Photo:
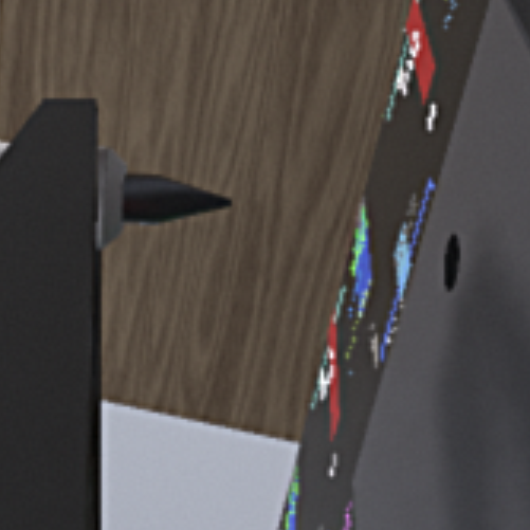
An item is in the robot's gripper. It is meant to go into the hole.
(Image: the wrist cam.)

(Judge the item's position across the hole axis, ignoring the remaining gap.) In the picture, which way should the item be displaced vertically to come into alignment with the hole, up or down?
Down

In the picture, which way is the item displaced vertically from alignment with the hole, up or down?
Up

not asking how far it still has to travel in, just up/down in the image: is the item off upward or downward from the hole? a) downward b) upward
b

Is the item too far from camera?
Yes

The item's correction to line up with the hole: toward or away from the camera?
Toward

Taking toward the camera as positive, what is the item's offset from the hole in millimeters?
-3 mm

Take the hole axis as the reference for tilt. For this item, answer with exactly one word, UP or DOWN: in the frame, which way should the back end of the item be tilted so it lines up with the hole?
UP

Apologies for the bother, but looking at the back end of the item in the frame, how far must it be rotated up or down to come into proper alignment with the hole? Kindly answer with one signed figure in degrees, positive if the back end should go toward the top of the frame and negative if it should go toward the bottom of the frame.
+8°

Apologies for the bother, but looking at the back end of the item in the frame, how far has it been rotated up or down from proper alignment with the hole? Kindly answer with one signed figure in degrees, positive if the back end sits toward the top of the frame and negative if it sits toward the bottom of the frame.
-8°
